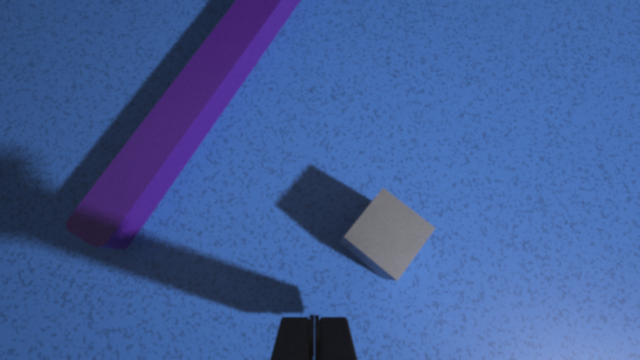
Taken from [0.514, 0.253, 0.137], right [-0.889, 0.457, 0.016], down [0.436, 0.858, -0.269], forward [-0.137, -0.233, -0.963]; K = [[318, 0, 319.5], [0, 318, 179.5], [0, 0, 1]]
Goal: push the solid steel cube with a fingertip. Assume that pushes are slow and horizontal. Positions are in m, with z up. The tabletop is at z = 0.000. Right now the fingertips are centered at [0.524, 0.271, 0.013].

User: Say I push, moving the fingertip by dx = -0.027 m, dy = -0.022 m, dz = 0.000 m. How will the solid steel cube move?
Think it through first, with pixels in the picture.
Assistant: The push goes from [314, 327] to [351, 238].
In the picture, it goes mostly up.
The center of mass is at [383, 235].
The push's line passes left of the center of mass.
Pushing up, left of the center of mass, turns it clockwise.
Answer: It slides, and turns clockwise by about 10° (seen from above).
